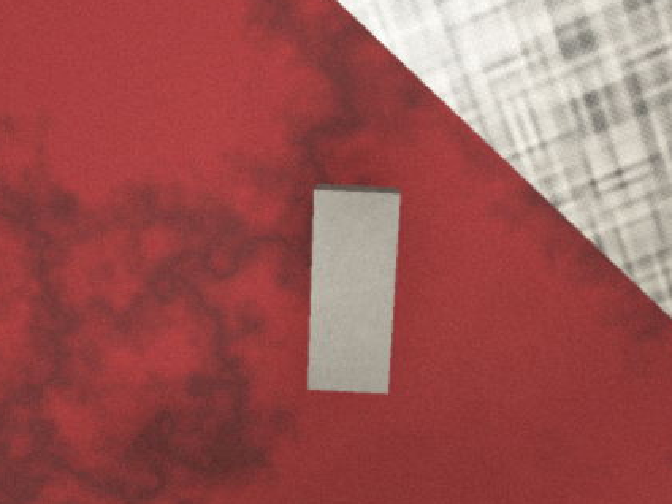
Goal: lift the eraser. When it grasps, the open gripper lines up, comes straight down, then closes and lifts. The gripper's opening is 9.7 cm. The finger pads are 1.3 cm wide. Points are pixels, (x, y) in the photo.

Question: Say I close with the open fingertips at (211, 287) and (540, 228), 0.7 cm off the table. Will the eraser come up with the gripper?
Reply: Yes
